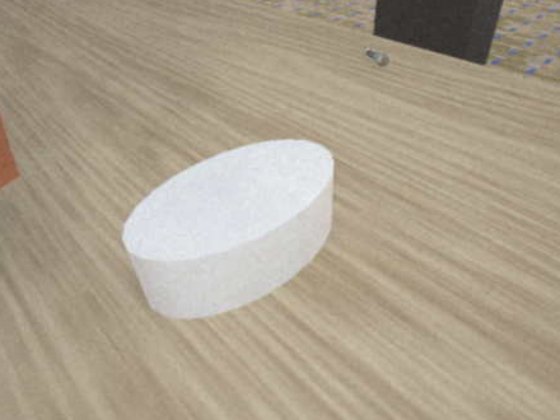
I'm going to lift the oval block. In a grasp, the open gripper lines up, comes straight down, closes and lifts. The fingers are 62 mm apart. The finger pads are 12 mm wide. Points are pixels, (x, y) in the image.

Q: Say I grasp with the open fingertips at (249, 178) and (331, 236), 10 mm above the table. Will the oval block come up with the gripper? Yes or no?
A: Yes
